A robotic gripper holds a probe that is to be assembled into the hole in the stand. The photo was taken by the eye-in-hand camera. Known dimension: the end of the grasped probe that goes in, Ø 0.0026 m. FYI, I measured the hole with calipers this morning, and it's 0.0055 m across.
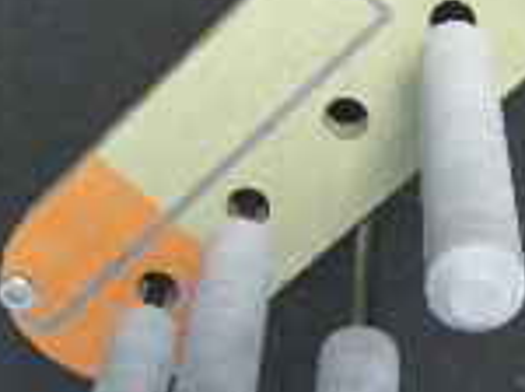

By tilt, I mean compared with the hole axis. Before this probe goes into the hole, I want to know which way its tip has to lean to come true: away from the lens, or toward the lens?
Away from the lens
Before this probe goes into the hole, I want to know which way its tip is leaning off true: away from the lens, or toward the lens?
Toward the lens
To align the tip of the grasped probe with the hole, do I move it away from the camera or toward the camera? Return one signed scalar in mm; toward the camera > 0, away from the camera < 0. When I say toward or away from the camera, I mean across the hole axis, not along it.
9.2
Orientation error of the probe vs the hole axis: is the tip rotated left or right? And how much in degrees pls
right, 1.4 degrees
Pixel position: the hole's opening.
(345,119)
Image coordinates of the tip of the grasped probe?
(371,215)
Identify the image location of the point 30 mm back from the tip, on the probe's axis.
(359,362)
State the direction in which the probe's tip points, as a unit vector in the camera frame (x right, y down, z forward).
[0.00, -0.62, 0.78]
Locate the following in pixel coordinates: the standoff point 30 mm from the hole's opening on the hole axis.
(337,242)
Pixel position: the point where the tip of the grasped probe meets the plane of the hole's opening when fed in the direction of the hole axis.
(371,190)
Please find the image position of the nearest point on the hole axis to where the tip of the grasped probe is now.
(344,143)
